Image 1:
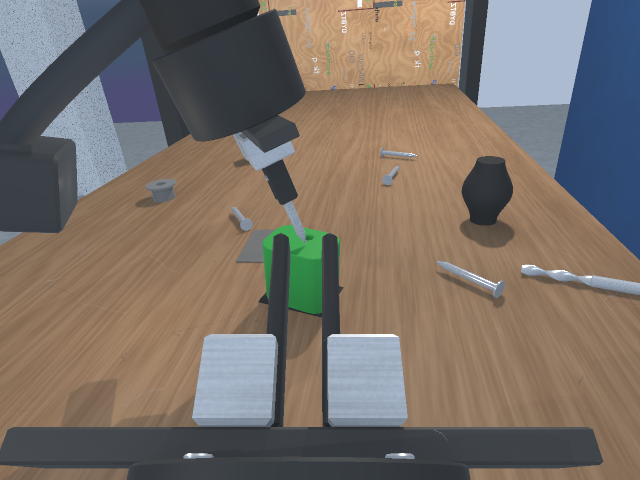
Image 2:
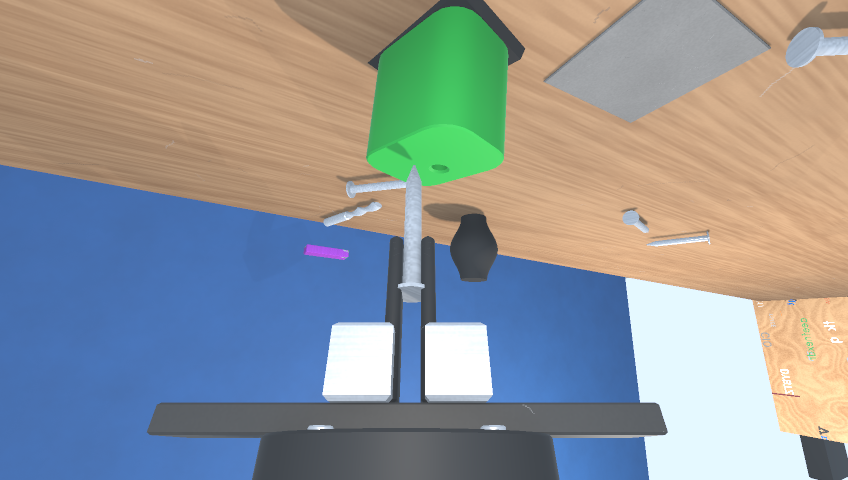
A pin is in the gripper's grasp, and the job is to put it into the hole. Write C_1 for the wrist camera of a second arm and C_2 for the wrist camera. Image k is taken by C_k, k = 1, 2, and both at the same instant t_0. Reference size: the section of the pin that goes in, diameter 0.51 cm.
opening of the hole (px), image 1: x=308, y=237
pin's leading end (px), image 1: x=305, y=242
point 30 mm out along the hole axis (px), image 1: x=307, y=192
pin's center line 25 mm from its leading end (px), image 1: x=289, y=207
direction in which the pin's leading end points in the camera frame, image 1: [0.34, 0.80, 0.50]
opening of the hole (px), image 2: x=439, y=169
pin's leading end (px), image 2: x=414, y=165
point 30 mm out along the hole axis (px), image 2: x=431, y=253
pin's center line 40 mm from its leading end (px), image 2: x=412, y=272
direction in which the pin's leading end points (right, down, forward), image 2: [0.00, -0.85, 0.52]
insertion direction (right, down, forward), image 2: [0.09, -0.97, 0.22]
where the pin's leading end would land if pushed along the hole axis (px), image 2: x=414, y=161
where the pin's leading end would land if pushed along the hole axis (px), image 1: x=305, y=245
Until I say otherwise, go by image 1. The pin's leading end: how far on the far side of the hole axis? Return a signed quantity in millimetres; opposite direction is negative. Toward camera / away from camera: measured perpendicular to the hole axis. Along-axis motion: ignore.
-9.5
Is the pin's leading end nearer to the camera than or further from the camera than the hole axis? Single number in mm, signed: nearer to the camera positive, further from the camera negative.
9.5
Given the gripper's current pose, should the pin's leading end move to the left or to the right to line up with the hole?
right
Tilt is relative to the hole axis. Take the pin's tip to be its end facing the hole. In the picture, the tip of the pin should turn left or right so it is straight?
left
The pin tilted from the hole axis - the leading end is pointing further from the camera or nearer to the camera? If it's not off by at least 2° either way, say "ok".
ok
